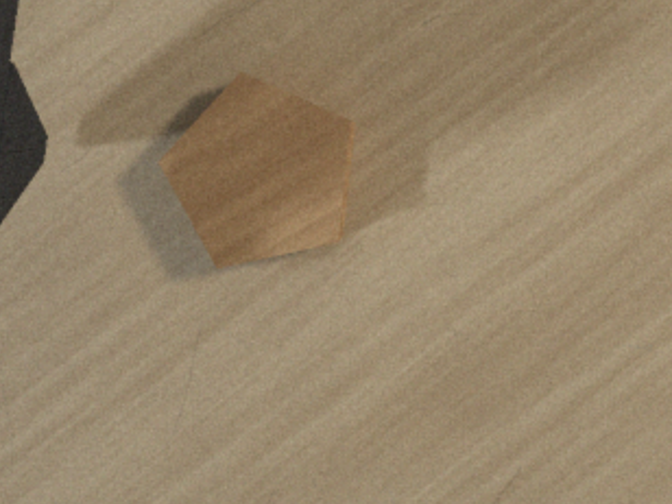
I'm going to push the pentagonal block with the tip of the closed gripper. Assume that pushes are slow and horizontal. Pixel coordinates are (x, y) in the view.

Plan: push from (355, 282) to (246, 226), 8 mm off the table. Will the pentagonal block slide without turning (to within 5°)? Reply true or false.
false
